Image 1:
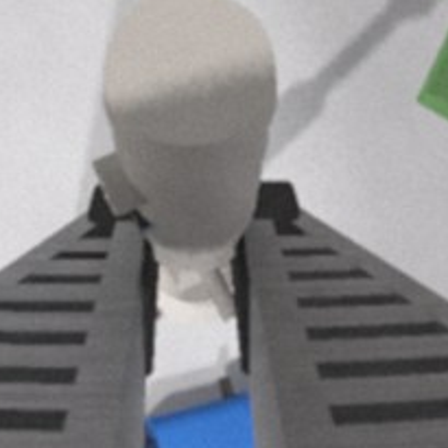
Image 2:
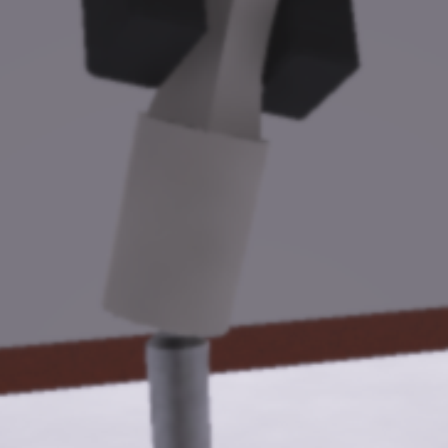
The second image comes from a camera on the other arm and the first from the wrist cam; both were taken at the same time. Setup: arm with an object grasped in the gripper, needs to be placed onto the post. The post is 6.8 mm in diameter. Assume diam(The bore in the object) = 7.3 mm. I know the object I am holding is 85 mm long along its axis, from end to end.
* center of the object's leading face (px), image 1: (194, 280)
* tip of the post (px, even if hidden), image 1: (182, 283)
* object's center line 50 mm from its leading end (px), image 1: (192, 192)
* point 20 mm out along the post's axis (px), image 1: (213, 272)
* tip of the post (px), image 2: (176, 333)
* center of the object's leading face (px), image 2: (164, 318)
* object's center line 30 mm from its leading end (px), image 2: (223, 34)
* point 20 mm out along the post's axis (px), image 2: (166, 146)
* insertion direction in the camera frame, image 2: [0.04, 0.95, 0.31]
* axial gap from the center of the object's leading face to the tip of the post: 2 mm
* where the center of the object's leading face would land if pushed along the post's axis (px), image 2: (165, 335)
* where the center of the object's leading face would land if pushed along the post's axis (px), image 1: (191, 280)

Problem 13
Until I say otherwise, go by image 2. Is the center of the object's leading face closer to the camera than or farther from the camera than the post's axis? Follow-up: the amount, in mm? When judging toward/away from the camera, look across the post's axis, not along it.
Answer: closer, 1 mm

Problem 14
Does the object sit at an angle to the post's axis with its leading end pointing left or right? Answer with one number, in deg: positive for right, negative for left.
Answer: -15

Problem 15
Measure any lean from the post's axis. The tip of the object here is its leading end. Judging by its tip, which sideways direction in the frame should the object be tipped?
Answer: Right

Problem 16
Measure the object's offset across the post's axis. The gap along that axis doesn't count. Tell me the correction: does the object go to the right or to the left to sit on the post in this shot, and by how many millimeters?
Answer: To the right, 1 millimeter

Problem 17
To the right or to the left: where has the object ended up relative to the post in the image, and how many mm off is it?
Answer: To the left, 1 mm
